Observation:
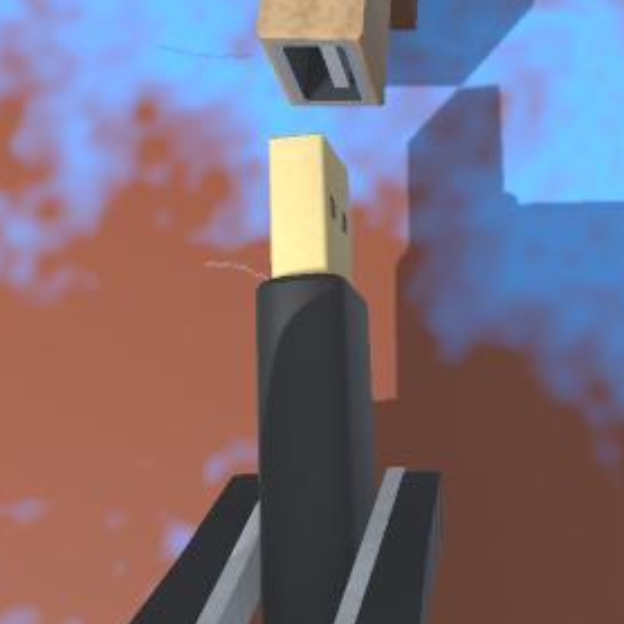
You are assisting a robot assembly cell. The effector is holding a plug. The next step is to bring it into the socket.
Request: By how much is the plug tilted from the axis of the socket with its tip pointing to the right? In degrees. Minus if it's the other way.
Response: -6

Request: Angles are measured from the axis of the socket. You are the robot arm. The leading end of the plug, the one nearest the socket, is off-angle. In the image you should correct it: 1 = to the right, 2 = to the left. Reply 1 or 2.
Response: 1

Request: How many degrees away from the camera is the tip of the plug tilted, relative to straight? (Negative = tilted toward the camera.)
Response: -3°

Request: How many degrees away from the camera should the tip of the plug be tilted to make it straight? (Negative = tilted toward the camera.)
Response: 3°

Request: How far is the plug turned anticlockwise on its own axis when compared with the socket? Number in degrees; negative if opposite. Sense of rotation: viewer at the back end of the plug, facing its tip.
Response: 2

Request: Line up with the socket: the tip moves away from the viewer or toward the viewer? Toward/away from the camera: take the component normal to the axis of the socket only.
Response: away

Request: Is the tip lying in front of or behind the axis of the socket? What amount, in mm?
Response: in front, 1 mm
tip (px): [309, 153]
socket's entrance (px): [323, 74]
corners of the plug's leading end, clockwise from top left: [267, 136], [322, 130], [348, 169], [298, 174]
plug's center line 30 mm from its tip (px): [321, 520]
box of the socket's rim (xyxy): [281, 45, 362, 101]
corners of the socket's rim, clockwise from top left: [281, 45], [343, 45], [362, 101], [305, 101]
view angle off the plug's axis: 73°
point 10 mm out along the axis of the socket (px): [314, 182]
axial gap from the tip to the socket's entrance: 8 mm
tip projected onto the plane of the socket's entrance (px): [316, 70]
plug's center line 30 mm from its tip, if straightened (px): [278, 521]
